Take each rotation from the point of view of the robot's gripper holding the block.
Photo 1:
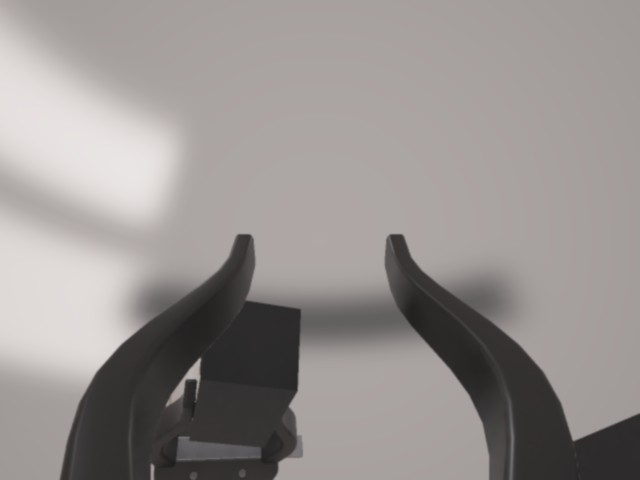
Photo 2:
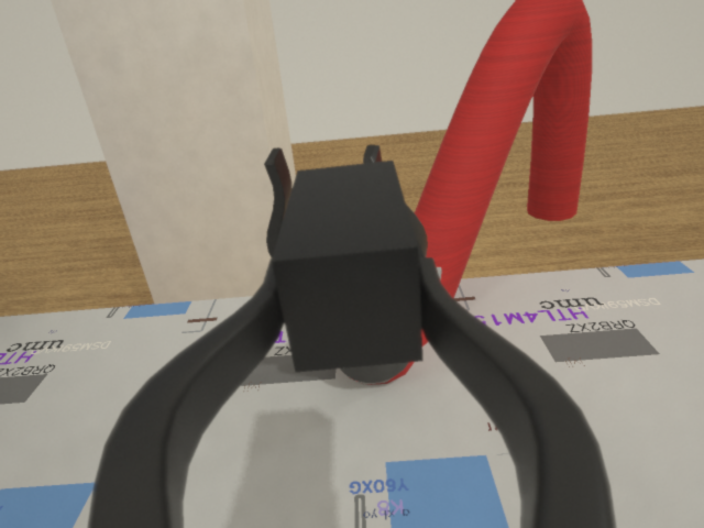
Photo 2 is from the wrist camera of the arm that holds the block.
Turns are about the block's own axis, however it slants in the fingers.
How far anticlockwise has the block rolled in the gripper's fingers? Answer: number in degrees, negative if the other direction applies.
6
